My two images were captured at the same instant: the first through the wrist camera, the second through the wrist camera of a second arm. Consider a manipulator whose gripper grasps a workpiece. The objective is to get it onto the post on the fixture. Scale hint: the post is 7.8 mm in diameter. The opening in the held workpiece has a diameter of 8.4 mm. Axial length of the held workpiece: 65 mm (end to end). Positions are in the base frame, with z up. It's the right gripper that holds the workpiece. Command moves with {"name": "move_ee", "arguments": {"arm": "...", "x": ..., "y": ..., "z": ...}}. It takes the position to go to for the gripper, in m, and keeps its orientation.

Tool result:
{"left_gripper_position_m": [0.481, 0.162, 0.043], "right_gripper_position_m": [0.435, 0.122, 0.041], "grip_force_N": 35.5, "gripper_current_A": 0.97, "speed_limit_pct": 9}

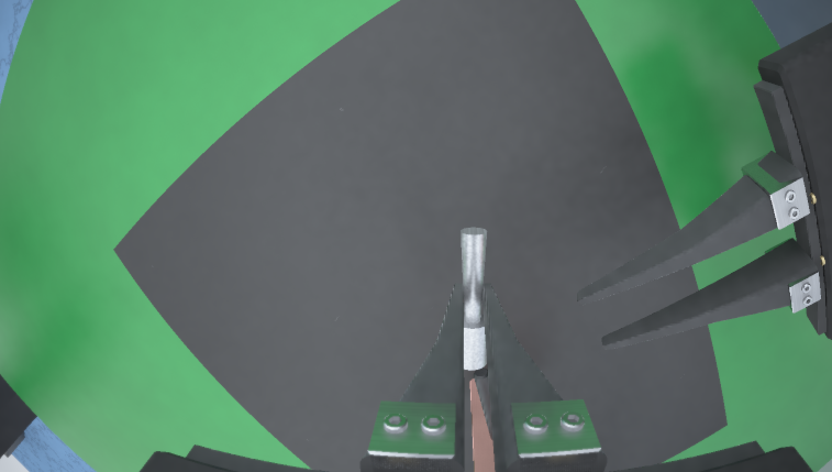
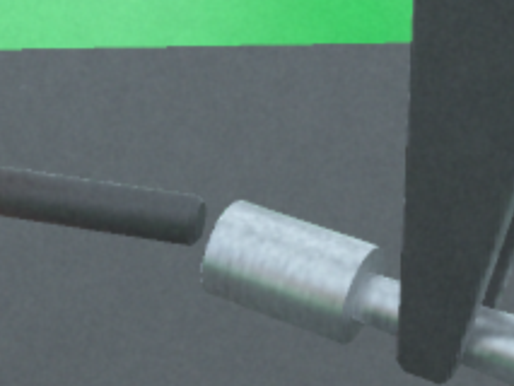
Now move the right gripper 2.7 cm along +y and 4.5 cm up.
{"name": "move_ee", "arguments": {"arm": "right", "x": 0.435, "y": 0.149, "z": 0.086}}
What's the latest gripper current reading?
0.97 A
